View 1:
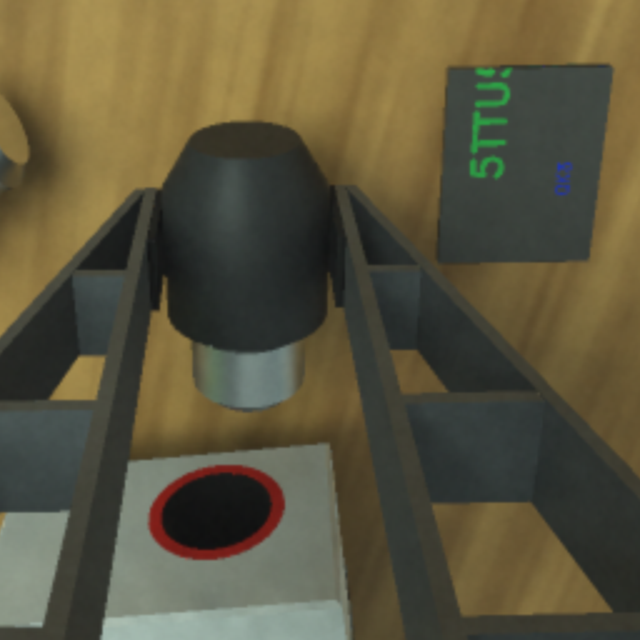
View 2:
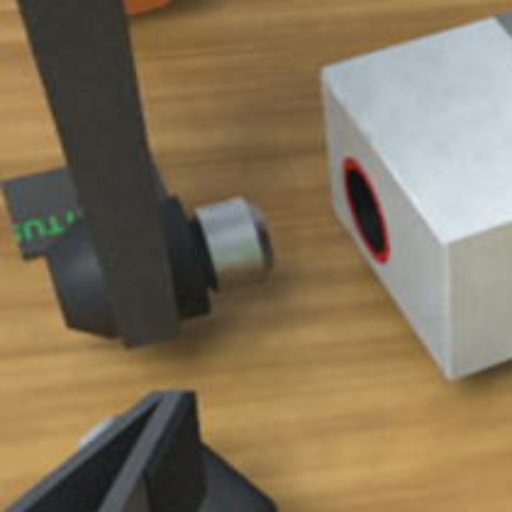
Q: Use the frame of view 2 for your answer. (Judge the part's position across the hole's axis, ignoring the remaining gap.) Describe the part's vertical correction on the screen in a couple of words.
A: Move it down
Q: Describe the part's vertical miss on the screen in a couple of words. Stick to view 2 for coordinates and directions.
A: Too far up
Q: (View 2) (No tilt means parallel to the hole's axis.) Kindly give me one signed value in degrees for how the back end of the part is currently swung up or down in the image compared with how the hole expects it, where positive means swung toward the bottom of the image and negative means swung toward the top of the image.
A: -4°
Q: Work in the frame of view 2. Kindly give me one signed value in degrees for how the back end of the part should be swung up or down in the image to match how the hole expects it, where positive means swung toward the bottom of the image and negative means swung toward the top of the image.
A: +4°
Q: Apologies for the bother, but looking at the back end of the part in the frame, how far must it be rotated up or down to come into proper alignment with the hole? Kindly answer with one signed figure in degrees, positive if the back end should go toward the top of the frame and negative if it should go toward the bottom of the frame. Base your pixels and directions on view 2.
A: -4°
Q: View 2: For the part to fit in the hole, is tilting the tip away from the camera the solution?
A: Yes
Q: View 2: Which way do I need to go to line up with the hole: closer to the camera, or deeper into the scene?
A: Closer to the camera.
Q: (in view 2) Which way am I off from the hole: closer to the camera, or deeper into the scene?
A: Deeper into the scene.
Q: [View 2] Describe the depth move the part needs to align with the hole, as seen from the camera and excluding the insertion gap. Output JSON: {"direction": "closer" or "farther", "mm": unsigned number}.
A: {"direction": "closer", "mm": 9}
